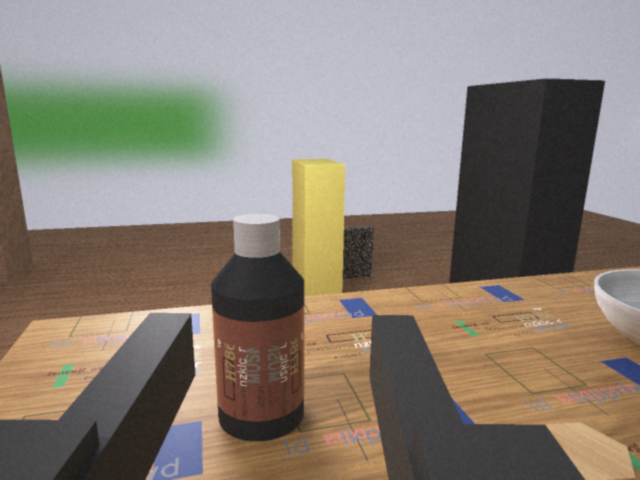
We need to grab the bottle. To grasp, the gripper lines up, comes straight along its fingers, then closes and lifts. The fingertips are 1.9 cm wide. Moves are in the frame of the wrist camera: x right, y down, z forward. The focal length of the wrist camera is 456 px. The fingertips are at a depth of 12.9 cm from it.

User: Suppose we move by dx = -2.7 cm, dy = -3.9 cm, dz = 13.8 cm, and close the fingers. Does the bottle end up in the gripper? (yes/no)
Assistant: no
